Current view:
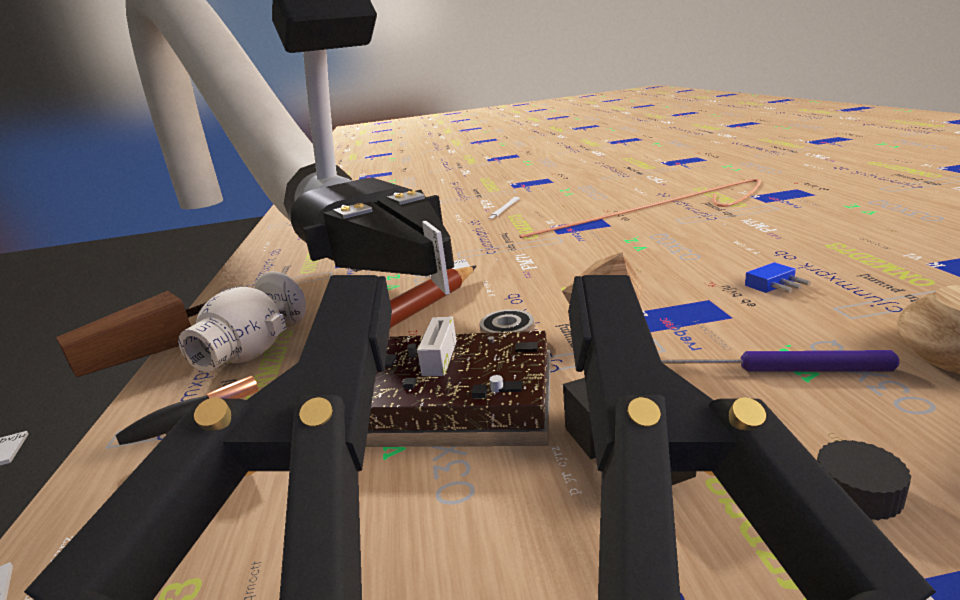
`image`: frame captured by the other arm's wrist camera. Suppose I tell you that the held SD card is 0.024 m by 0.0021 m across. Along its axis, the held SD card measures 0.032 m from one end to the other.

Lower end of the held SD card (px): (440, 286)
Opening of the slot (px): (435, 332)
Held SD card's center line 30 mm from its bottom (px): (431, 230)
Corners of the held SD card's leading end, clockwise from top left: (431, 280), (435, 279), (449, 294), (445, 295)
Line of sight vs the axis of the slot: 64°
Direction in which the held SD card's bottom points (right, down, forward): [0.11, 0.91, 0.40]
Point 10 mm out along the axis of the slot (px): (432, 313)

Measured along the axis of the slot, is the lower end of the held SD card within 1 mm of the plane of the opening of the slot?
No
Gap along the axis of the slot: 10.8 mm
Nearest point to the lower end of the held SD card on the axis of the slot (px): (432, 311)
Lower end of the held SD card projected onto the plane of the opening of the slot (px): (443, 306)
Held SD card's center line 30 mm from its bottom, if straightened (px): (431, 230)

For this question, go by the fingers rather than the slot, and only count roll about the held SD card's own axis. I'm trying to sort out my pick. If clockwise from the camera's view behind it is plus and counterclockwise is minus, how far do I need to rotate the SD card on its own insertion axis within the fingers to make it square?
-10°

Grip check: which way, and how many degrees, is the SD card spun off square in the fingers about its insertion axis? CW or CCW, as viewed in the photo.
CW 10°

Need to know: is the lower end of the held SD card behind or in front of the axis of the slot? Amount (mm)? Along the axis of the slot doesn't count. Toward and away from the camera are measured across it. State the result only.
Behind, 28.4 mm

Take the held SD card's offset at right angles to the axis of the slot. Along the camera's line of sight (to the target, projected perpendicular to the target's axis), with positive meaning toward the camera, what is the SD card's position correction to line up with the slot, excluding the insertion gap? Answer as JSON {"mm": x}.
{"mm": 28.4}

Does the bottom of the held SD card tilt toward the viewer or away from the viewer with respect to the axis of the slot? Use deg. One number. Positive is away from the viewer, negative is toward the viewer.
0

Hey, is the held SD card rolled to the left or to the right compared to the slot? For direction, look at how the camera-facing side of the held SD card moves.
Right

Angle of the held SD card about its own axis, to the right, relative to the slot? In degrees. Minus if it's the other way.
29
